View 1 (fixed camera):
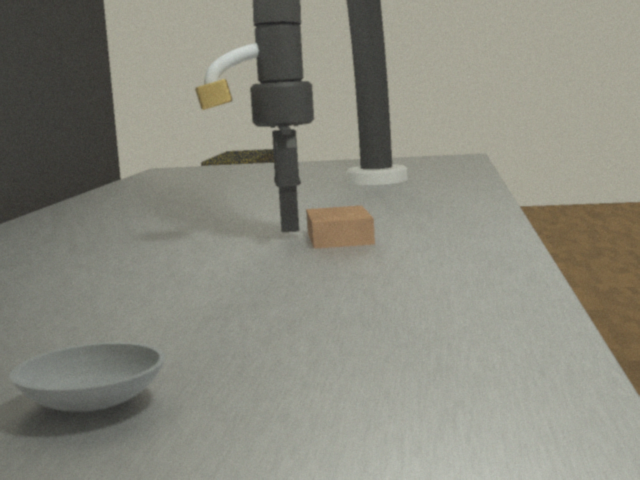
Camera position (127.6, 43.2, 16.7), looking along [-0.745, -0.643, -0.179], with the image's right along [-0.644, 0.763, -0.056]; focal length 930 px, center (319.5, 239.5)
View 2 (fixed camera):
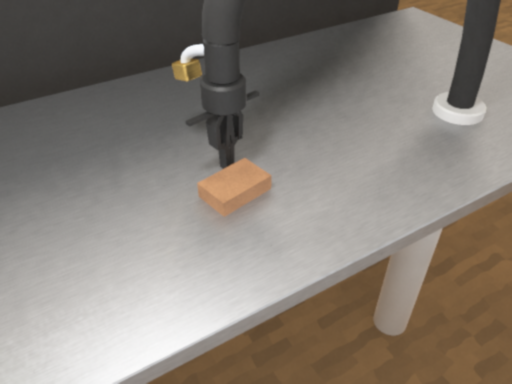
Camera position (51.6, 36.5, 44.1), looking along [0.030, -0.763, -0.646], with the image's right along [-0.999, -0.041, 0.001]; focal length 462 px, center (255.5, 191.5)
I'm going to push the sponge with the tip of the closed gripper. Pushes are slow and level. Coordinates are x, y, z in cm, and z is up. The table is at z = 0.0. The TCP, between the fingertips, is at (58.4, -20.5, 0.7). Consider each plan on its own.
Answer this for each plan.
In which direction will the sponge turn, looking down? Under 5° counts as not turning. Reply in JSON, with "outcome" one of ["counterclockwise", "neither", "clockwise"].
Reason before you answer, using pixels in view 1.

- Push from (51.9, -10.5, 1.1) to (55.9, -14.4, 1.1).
Center of mass: (339, 226)
Path: (406, 222) to (351, 226)
The line of the push goes through the center of mass.
That leaves almost no lever to turn it.
Answer: {"outcome": "neither"}

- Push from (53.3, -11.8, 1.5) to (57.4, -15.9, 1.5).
Center of mass: (339, 226)
Path: (387, 220) to (330, 224)
The line of the push goes through the center of mass.
That leaves almost no lever to turn it.
Answer: {"outcome": "neither"}

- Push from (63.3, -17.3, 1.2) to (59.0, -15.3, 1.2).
Center of mass: (339, 226)
Path: (279, 236) to (324, 230)
Looking along the push, its line passes 0.9 cm right of the center of mass.
Pushing on the right turns it counterclockwise.
Answer: {"outcome": "counterclockwise"}

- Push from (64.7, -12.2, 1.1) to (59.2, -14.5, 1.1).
Center of mass: (339, 226)
Path: (310, 243) to (330, 232)
Looking along the push, its line passes 0.1 cm left of the center of mass.
That leaves almost no lever to turn it.
Answer: {"outcome": "neither"}

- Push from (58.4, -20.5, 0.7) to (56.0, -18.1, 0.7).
Center of mass: (339, 226)
Path: (290, 231) to (322, 228)
Looking along the push, its line passes 2.5 cm left of the center of mass.
Pushing on the left turns it clockwise.
Answer: {"outcome": "clockwise"}
